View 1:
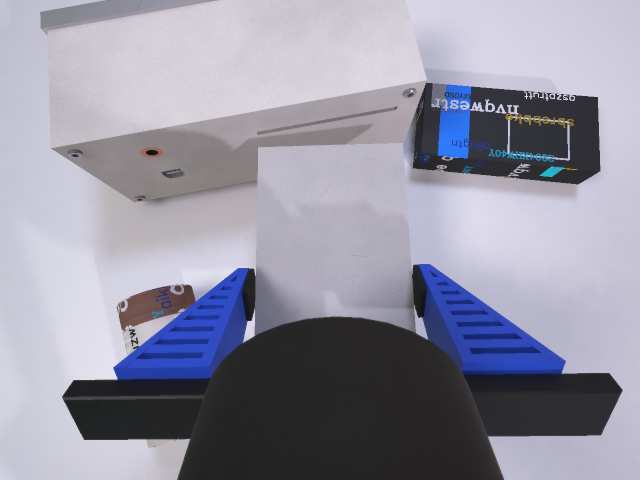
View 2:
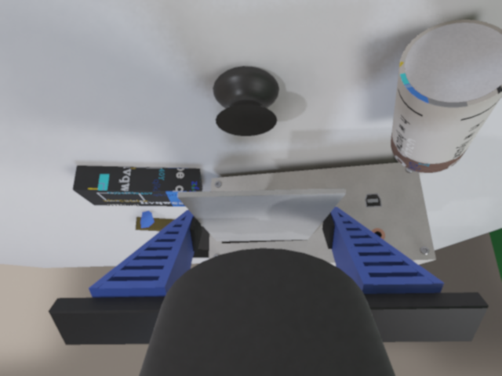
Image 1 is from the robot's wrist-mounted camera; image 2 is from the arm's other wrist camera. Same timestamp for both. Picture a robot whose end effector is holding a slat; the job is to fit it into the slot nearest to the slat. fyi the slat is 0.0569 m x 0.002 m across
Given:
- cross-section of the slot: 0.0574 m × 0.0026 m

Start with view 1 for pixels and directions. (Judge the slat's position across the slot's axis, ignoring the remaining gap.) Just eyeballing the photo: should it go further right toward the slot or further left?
It should go further right.
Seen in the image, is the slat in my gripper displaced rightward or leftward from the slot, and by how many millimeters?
Leftward, 0.8 mm
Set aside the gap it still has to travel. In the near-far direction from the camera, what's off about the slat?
It's too near the camera.
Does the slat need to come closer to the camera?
No.
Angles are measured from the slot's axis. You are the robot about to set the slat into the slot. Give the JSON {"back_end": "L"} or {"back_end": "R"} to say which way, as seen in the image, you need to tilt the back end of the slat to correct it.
{"back_end": "R"}
